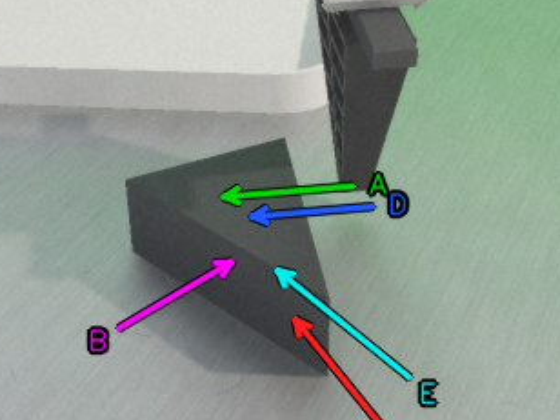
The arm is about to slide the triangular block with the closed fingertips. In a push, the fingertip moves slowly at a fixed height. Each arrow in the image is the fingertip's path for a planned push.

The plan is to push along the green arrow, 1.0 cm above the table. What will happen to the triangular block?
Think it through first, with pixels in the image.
The push goes from [353, 186] to [224, 196].
In the image, it goes mostly left.
The center of mass is at [244, 236]. Projected to the push's height, it's at [244, 249].
The push's line passes above the center of mass.
Pushing left, above the center of mass, turns it counterclockwise.
Answer: It slides, and turns counterclockwise by about 35° (seen from above).
